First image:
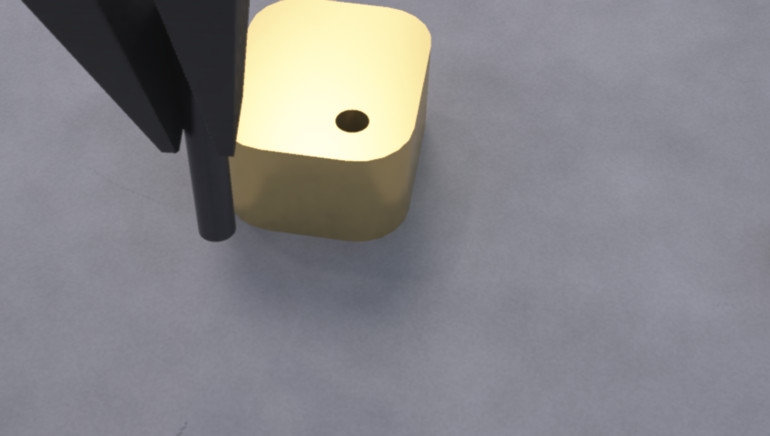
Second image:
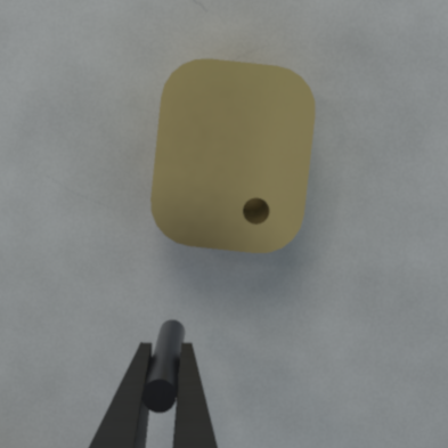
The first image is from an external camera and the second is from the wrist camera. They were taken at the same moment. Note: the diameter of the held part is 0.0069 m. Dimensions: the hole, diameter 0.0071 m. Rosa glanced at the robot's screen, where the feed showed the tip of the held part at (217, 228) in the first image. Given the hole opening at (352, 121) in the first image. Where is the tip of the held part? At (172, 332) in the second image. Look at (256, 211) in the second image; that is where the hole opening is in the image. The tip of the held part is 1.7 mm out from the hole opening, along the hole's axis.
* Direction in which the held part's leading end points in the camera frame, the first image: [-0.03, 0.71, 0.70]
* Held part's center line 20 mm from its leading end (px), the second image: (167, 354)
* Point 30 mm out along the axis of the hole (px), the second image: (264, 233)
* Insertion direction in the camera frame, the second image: [0.00, -0.06, 1.00]
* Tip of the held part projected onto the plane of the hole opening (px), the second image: (172, 330)
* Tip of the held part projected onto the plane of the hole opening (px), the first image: (218, 234)

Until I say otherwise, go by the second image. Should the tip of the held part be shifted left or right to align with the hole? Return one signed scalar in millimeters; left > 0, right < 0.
-22.3

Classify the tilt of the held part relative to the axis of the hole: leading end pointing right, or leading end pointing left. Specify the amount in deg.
0°

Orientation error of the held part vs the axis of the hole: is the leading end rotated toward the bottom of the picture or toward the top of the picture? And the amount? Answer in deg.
Down, 4°

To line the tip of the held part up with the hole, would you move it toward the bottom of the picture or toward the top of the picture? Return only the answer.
Up
